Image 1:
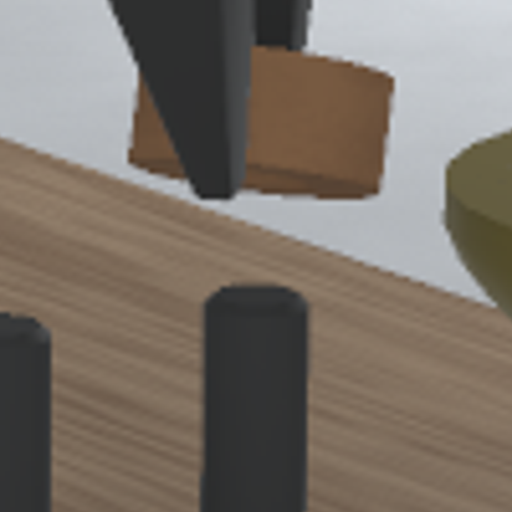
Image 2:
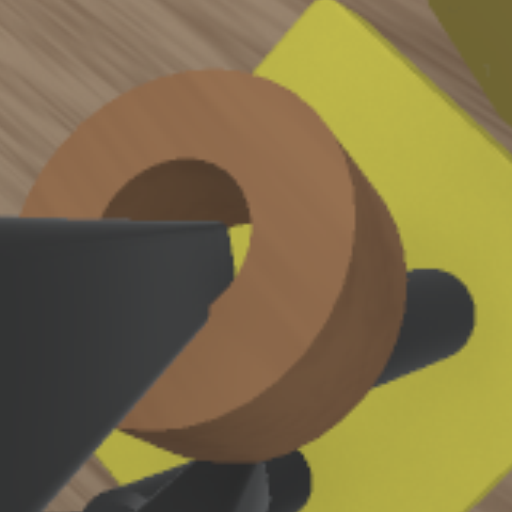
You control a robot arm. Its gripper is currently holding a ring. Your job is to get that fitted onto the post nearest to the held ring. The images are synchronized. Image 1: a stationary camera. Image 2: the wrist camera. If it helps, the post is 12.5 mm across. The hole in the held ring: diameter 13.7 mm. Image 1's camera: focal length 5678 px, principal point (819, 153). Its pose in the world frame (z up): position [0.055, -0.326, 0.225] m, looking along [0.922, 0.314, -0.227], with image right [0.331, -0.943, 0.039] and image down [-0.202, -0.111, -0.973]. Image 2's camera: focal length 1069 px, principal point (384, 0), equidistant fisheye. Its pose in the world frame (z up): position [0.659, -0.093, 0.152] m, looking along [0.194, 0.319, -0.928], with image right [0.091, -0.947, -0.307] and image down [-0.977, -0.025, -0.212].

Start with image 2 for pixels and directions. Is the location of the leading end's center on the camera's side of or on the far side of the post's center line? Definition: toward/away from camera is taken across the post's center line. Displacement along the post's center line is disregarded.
far side

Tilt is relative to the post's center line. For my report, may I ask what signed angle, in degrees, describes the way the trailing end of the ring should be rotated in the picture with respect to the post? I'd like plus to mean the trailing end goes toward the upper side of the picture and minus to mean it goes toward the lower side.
-21°

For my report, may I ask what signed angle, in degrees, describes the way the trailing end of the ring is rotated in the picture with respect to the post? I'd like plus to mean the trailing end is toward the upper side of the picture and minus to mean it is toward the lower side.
+21°
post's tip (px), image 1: (256, 294)
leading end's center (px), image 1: (254, 178)
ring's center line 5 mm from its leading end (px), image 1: (259, 137)
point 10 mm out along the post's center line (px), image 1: (258, 211)
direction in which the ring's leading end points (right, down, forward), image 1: [-0.11, 0.99, -0.13]
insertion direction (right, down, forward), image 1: [-0.04, 0.97, 0.23]
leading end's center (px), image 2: (241, 296)
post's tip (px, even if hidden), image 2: (318, 341)
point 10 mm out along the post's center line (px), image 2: (277, 350)
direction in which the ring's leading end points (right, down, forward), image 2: [0.30, 0.55, 0.78]
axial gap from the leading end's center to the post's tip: 12.6 mm
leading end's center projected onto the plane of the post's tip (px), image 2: (297, 291)
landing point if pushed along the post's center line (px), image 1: (252, 282)
